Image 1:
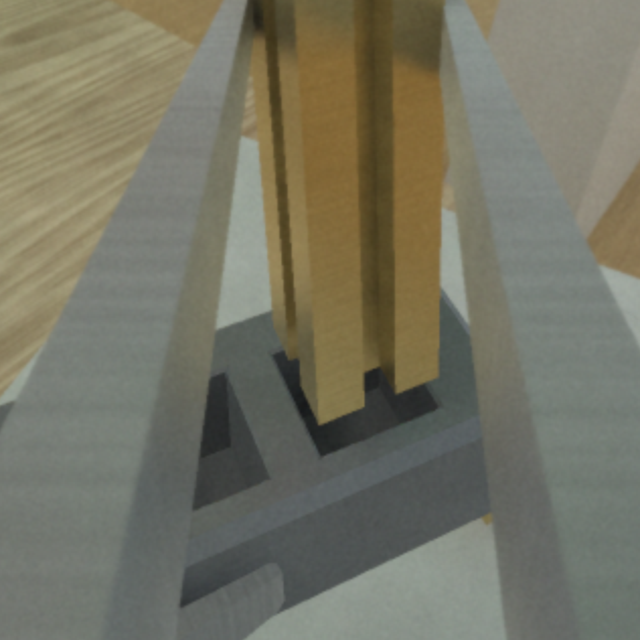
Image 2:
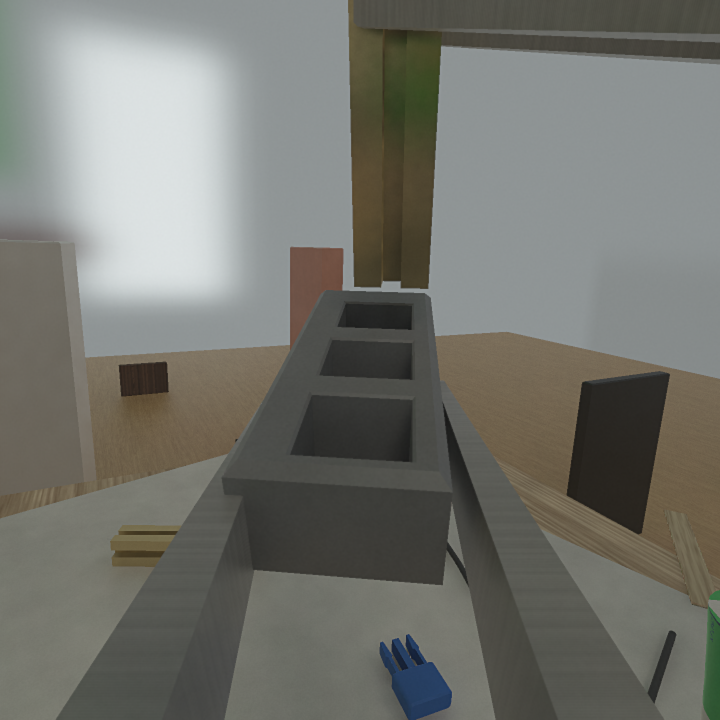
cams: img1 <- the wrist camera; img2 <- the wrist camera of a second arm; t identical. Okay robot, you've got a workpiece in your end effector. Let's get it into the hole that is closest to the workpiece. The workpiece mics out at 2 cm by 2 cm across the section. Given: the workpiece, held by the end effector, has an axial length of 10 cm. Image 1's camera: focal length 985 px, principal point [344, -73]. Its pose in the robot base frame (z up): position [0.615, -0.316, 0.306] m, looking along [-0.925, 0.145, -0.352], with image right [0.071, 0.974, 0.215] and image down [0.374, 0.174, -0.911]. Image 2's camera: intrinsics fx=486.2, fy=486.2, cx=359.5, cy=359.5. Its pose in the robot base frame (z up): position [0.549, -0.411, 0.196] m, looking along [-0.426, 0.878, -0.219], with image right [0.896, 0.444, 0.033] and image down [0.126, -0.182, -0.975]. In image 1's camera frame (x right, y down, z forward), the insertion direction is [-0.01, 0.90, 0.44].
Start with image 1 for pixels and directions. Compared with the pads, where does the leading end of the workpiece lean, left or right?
Right
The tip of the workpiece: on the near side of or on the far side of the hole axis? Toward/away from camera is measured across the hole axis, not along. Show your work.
Image 1: leading end at [353, 351], hole at [353, 378]
Image 2: leading end at [393, 276], hole at [376, 314]
Let g be the gap along the axis, d the offset away from image 1's camera, and s the offset to the right in image 1
s ≈ -0.1 mm
In image 1 it looks 3.9 mm out along the axis: 0.63 g + 0.77 d = 3.9
In image 2 it looks 10.9 mm out along the axis: 0.94 g + 0.17 d + 0.3 s = 10.9
Solving: g = 12.6 mm, d = -5.2 mm
Answer: Near side
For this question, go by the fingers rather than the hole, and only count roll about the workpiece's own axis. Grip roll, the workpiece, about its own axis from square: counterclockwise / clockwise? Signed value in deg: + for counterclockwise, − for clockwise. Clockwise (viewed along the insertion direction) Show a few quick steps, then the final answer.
Across its leading end, its midline runs from [294, 373] to [409, 329]
Square in the fingers, that would run from [290, 352] to [415, 349]
So it's rolled about 24° counterclockwise
Answer: 24
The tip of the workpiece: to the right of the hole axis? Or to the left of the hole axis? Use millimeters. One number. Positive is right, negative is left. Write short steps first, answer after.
Leading end at [353, 351], hole at [353, 378]
Gap along the axis ≈ 12.6 mm
Pushed straight in, it lands at [352, 404]
Its miss has a component of 0.4 px left
Scale that way ≈ 5.95 px/mm
Offset = 0.4 / 5.95 = 0.1 mm
Answer: -0.1
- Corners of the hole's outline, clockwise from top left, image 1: [271, 352], [381, 312], [439, 405], [320, 454]
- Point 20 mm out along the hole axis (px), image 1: [354, 291]
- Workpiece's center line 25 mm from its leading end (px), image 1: [349, 232]
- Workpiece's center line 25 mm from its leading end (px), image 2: [394, 184]
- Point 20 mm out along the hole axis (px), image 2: [377, 248]
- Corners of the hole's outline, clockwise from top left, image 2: [345, 301], [412, 304], [412, 329], [336, 326]
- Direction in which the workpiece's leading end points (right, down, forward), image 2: [0.01, 0.89, 0.46]
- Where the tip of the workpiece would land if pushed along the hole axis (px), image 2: [391, 317]
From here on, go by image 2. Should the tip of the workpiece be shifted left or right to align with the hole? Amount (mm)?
Left, 4.5 mm
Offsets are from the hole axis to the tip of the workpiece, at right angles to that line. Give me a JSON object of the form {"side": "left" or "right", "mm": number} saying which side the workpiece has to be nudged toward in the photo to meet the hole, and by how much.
{"side": "left", "mm": 4.5}
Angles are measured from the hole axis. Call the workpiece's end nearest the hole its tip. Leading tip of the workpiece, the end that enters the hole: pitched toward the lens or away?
Away
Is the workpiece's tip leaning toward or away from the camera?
It's leaning away from the camera.
